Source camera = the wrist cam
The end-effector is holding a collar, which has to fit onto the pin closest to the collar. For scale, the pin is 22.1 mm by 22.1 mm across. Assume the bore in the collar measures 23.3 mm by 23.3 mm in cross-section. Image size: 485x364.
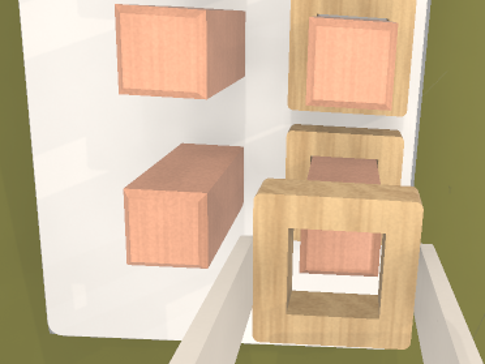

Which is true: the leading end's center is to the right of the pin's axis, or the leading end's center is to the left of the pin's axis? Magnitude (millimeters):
Left, 1 mm

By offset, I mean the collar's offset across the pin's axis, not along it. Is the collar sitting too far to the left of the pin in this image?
Yes

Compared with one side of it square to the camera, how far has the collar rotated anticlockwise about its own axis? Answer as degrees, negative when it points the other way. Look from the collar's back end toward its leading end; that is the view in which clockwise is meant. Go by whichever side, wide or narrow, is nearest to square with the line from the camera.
2

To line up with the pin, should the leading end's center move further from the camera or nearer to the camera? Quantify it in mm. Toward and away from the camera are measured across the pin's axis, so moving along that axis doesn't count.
Nearer, 2 mm

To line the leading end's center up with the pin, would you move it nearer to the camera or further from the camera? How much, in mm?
Nearer, 2 mm
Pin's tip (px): (340, 241)
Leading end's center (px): (337, 253)
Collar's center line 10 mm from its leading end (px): (335, 271)
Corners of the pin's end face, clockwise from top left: (308, 208), (376, 211), (371, 273), (305, 270)
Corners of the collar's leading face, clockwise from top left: (262, 177), (419, 186), (406, 323), (260, 316)
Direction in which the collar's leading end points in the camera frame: [0.00, -0.26, 0.96]
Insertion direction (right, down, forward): [-0.02, -0.25, 0.97]
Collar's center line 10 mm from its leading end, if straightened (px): (336, 271)
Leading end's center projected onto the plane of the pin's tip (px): (337, 248)
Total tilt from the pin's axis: 2 degrees
